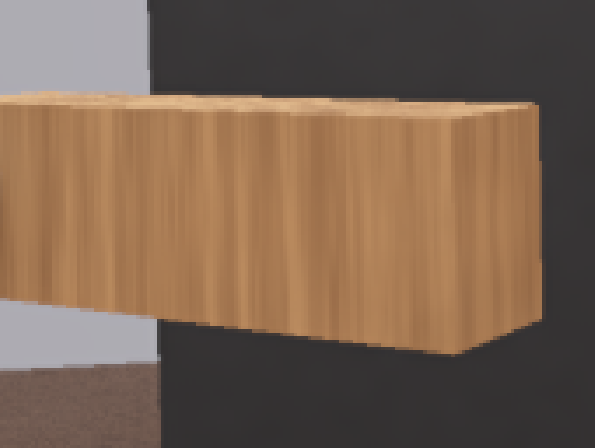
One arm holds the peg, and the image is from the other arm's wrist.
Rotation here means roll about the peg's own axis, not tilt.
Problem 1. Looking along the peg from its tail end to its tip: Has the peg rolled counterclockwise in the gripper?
No
